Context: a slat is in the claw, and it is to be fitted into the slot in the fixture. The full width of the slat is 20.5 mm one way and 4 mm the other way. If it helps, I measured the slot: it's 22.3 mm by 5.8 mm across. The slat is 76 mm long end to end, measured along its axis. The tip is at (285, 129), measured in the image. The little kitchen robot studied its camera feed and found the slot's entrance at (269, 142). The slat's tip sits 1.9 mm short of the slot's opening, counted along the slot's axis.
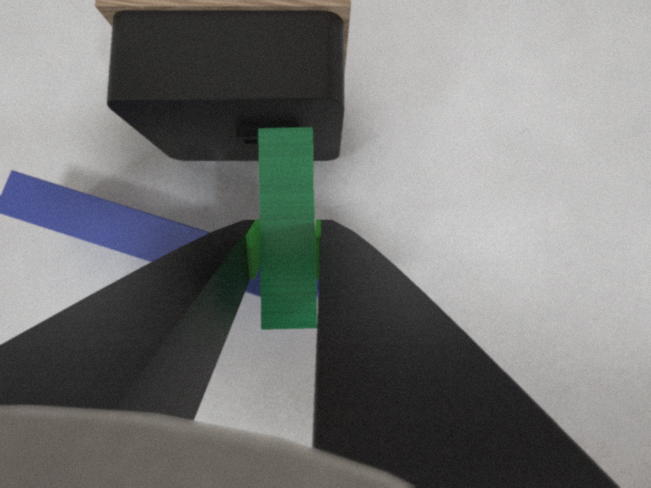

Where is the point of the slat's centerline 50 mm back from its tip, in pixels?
(288, 259)
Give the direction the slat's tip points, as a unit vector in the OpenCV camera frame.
[-0.03, -1.00, 0.07]
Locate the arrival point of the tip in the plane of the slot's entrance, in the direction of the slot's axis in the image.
(286, 124)
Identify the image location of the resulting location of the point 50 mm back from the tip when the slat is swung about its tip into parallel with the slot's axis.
(284, 259)
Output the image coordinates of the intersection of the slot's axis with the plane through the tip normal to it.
(269, 146)
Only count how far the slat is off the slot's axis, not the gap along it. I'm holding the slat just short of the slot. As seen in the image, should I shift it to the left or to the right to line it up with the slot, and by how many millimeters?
To the left, 6.5 mm
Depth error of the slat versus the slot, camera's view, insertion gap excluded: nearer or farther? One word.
nearer
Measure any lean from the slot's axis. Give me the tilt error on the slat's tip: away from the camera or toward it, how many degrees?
Toward the camera, 2.4°
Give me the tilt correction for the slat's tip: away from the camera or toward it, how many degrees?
Away from the camera, 2.4°
